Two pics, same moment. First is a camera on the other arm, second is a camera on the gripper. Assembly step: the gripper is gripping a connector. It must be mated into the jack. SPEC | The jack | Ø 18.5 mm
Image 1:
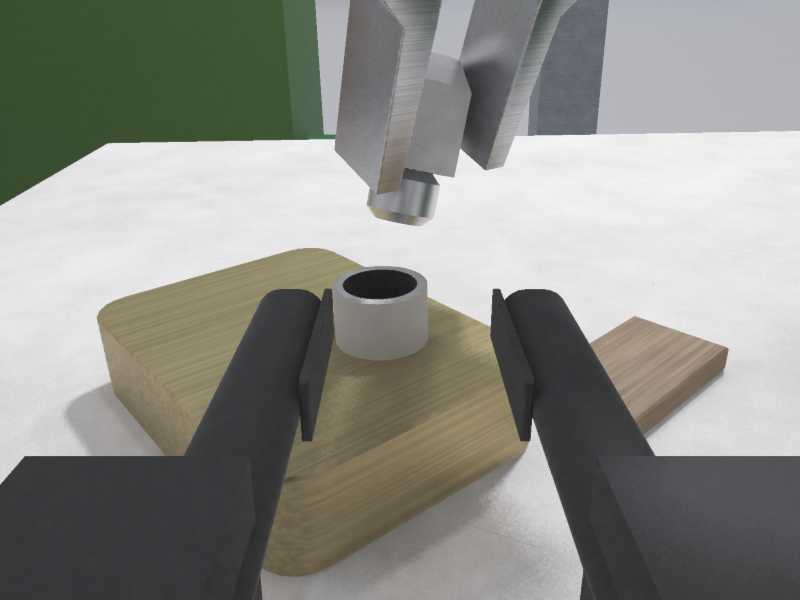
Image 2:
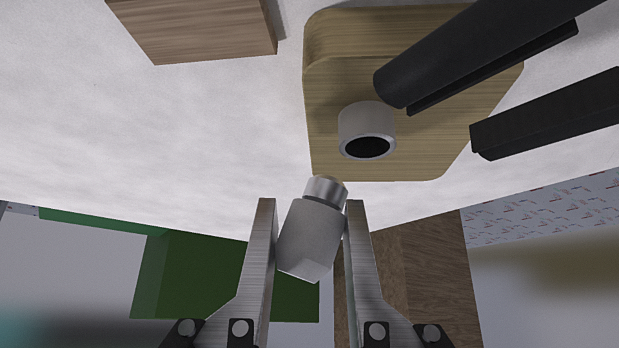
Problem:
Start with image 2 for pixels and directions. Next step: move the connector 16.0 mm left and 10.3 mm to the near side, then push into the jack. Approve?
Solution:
Not yet. That move goes the wrong way. Swing the connector's back end 19° right and 3° to the near side, pivoting on its tip. Shift the connector 16.0 mm right and 10.3 mm to the near side. Then slide it straight in.
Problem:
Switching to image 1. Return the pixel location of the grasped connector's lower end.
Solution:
(398, 221)
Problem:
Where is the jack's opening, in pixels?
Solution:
(379, 283)
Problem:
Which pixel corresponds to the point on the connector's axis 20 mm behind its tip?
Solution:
(413, 145)
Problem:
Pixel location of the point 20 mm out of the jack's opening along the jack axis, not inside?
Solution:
(377, 206)
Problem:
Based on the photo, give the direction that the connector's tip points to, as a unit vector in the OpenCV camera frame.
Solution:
[-0.19, 0.97, 0.17]
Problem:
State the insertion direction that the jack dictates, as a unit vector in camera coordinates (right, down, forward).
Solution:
[0.02, 0.91, 0.42]
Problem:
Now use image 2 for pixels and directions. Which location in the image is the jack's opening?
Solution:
(367, 147)
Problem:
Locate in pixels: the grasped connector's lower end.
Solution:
(330, 180)
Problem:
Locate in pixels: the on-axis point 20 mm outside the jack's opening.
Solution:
(370, 192)
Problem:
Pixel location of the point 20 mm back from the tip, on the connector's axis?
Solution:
(314, 223)
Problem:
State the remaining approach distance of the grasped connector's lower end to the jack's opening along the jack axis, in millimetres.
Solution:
9.8 mm
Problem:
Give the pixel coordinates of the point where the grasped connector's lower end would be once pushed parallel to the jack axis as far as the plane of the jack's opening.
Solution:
(330, 160)
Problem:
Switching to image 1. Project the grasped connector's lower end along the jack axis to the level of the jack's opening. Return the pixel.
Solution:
(399, 256)
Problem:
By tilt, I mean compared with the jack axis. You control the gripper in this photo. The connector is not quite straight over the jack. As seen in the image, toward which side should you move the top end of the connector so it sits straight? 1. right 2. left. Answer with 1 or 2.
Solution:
2
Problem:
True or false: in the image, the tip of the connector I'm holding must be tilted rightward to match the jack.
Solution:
True
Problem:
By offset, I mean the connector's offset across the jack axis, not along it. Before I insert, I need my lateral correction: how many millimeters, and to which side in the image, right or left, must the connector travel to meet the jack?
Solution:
5.1 mm, left
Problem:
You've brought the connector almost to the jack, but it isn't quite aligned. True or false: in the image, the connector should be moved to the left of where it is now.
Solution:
True
